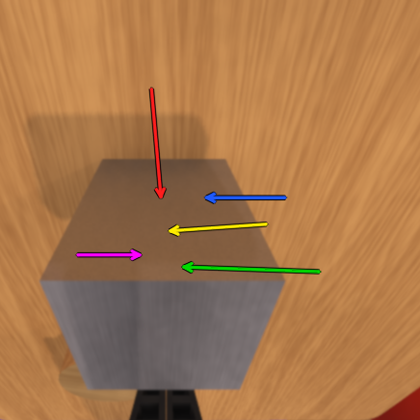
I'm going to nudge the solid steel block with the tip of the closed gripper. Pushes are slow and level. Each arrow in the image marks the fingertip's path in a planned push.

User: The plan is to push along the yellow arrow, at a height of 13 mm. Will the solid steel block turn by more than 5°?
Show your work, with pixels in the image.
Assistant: The push goes from (266, 224) to (170, 230).
In the image, it goes mostly left.
The center of mass is at (163, 261). Projected to the push's height, it's at (164, 231).
The push's line passes through the center of mass.
Pushing left, through the center of mass, slides it with almost no turn.
Answer: No.
